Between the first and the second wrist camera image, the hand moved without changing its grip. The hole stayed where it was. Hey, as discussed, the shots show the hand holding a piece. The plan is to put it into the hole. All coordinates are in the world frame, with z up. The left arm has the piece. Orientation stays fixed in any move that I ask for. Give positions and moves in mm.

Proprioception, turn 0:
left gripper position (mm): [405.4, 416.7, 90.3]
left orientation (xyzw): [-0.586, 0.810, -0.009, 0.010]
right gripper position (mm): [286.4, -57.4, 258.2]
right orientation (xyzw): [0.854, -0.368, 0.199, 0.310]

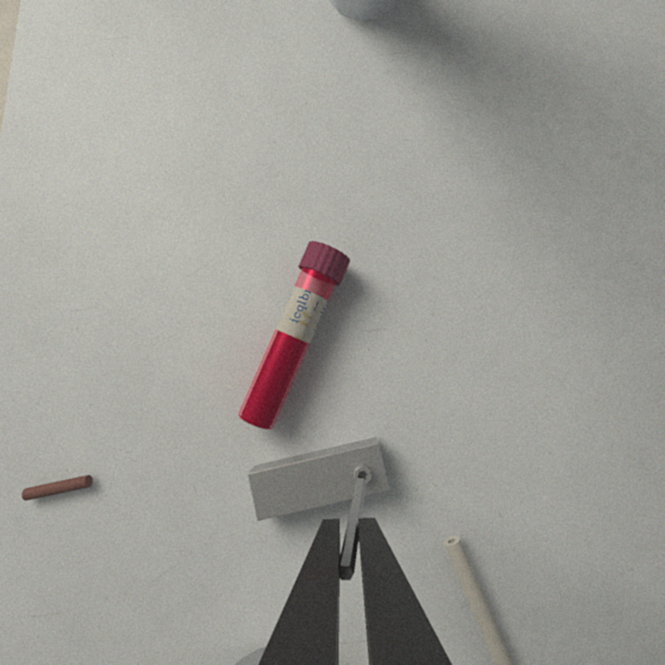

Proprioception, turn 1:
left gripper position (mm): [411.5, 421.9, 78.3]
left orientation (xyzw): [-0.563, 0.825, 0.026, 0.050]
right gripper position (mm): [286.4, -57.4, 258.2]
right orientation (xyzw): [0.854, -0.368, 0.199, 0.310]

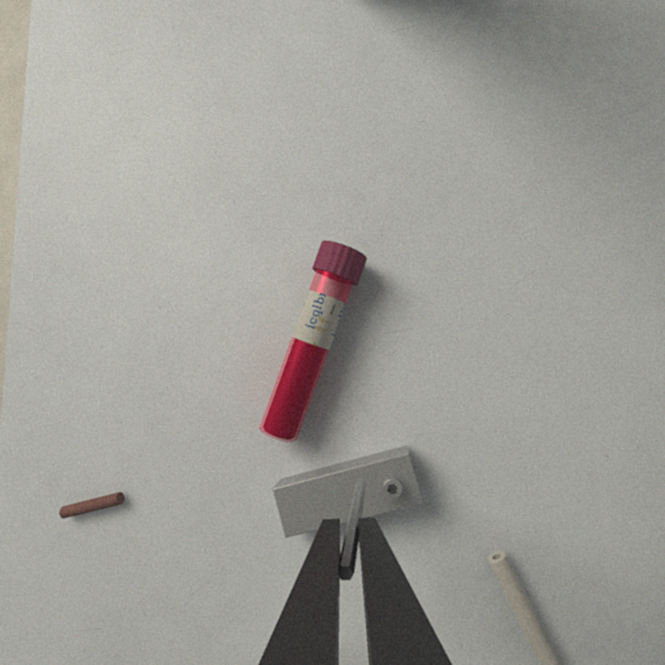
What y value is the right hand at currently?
-57.4
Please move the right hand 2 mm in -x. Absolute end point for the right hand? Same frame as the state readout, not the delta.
[284.4, -57.4, 258.2]
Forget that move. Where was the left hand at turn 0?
[405.4, 416.7, 90.3]
